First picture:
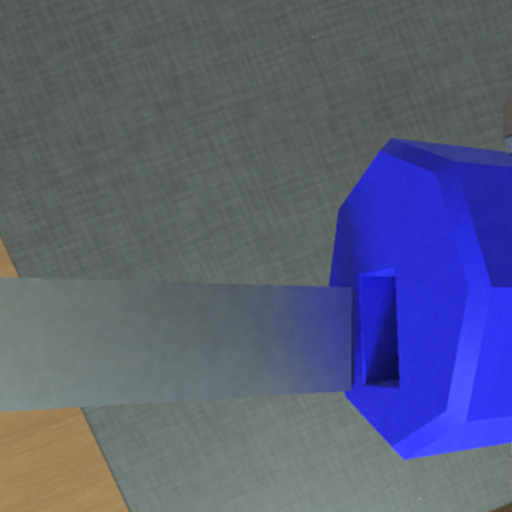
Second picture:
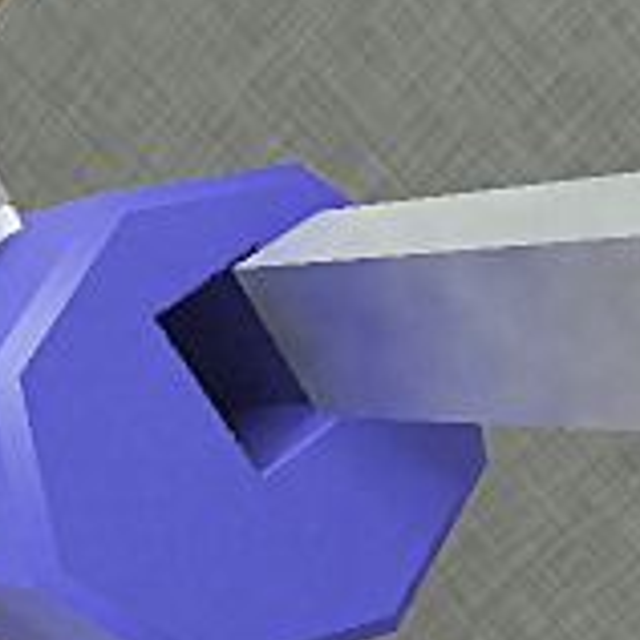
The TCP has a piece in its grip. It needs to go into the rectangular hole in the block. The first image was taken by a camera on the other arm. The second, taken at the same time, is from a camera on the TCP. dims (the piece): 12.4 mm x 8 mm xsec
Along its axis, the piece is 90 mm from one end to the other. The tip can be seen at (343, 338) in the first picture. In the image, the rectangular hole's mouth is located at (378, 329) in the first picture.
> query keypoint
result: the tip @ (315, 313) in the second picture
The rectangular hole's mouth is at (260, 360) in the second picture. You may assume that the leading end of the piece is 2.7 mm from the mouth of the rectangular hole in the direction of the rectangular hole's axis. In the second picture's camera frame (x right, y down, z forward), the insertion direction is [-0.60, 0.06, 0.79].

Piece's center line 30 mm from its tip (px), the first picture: (71, 342)
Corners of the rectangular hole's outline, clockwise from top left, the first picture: (359, 276), (394, 270), (398, 386), (363, 383)
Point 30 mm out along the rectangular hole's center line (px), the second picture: (464, 340)
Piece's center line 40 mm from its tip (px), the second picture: (620, 302)
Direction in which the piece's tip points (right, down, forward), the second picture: [-0.61, 0.02, 0.79]
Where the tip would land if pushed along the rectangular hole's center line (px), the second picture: (299, 315)
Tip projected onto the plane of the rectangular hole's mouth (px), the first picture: (362, 337)

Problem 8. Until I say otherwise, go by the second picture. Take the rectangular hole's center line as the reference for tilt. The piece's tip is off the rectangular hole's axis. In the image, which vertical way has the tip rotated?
Up

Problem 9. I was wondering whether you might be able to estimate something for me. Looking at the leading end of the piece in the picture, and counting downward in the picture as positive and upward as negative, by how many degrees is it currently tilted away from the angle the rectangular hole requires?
-2.3°

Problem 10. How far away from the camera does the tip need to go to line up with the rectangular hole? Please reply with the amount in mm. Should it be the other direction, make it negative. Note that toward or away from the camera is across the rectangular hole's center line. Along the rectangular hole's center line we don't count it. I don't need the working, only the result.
-3

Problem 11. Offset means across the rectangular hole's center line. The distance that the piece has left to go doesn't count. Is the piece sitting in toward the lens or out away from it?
out
